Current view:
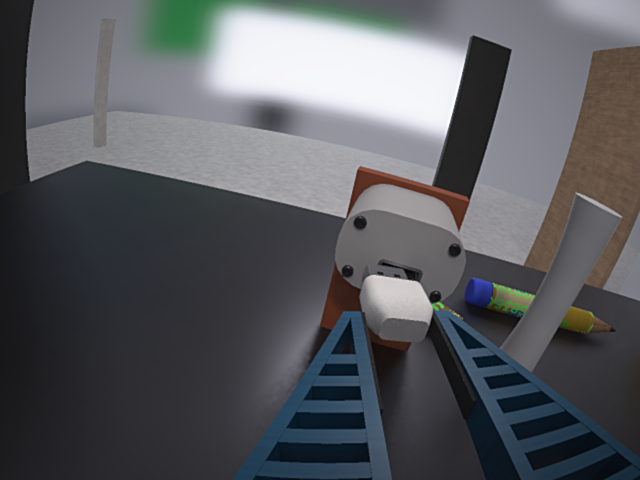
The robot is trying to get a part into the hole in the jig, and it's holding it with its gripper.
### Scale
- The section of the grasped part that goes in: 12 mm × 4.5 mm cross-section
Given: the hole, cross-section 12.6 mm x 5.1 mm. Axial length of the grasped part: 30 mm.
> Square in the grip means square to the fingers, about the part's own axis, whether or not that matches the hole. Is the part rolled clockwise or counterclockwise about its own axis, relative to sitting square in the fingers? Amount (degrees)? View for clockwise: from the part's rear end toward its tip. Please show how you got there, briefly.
Across its tip, its midline runs from [365, 269] to [401, 275]
Square in the fingers, that would run from [364, 272] to [402, 272]
So it's rolled about 9° clockwise
Answer: Clockwise, 9 degrees
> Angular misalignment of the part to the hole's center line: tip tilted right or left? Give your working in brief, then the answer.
Tip at [383, 272]
20 mm back along its center line: [396, 307]
If it were straight, that would be at [376, 308]
The difference has a component of 19.3 px right
At about 3.82 px/mm, that's 19.3 / 3.82 = 5.1 mm
Its rear end leans asin(5.1 / 20) = 15° that way, so its tip points left
Answer: Left
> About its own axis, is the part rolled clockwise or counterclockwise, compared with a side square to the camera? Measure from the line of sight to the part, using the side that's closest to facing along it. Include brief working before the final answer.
Across its tip, its midline runs from [365, 269] to [401, 275]
Square to the camera, that would run from [365, 278] to [401, 265]
So it's rolled about 33° clockwise
Answer: Clockwise
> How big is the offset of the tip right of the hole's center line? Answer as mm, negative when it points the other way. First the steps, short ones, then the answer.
Tip at [383, 272], hole at [398, 273]
Gap along the axis ≈ 1.6 mm
Pushed straight in, it lands at [383, 269]
Its miss has a component of 15.3 px left
Scale that way ≈ 3.14 px/mm
Offset = 15.3 / 3.14 = 4.9 mm
Answer: -4.9
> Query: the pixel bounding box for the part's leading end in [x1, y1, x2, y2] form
[363, 262, 403, 281]
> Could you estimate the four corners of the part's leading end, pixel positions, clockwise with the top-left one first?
[366, 262], [403, 268], [399, 281], [363, 275]
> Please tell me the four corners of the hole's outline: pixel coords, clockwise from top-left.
[382, 261], [420, 272], [415, 285], [377, 275]
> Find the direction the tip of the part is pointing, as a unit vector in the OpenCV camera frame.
[0.00, -0.38, 0.92]
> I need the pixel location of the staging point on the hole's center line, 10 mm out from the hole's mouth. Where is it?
[397, 290]
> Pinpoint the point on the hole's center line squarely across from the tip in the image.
[398, 276]
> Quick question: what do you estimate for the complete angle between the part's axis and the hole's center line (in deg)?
15 degrees
